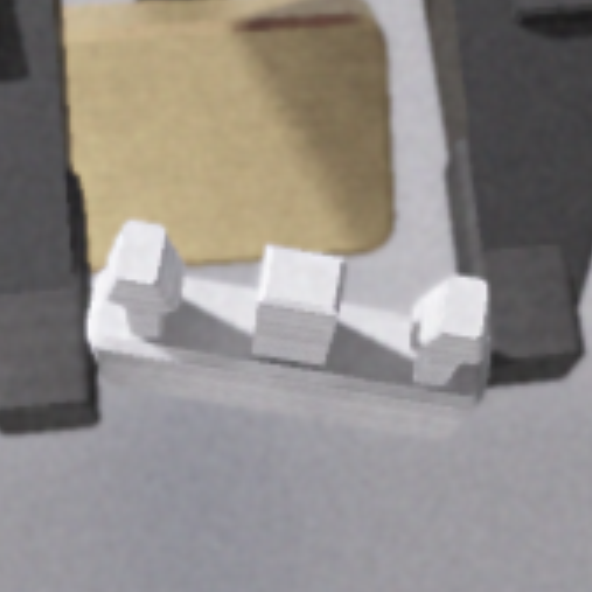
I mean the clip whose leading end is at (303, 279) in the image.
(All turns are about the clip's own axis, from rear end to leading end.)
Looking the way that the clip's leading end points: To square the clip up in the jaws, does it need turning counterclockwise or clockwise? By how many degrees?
clockwise, 15 degrees
